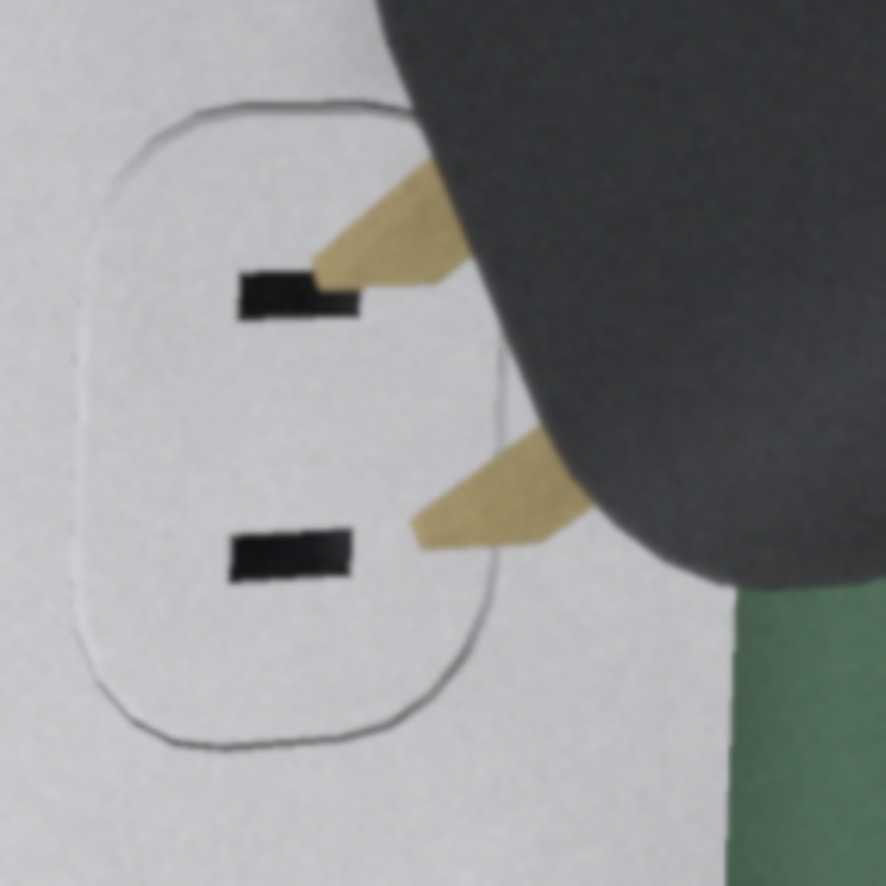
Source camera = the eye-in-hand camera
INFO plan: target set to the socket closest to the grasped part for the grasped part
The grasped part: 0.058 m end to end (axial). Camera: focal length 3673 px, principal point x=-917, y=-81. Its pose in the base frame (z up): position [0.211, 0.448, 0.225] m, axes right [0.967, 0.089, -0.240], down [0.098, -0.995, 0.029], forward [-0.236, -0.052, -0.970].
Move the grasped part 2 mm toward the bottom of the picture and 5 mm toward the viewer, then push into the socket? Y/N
No. That move goes the wrong way. Tilt the grasped part's back end 33° toward the bottom of the picture and 11° away from the viewer, pivoting on its tip. Shift the grasped part 2 mm toward the bottom of the picture and 5 mm away from the viewer. Then guide it straight in.
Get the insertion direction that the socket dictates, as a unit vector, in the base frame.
[-0.55, -0.04, -0.83]
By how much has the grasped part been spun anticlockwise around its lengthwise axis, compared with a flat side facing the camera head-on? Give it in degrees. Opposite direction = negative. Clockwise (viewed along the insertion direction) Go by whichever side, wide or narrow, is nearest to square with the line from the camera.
-27
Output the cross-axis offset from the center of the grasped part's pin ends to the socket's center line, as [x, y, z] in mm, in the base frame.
[3.4, -3.1, -2.1]
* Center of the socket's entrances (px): x=295, y=425
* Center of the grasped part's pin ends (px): x=418, y=403
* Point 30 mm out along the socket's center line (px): x=773, y=550
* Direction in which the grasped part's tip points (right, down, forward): [-0.27, 0.54, 0.80]
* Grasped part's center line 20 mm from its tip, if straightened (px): x=762, y=486
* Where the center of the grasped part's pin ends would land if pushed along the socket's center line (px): x=231, y=358
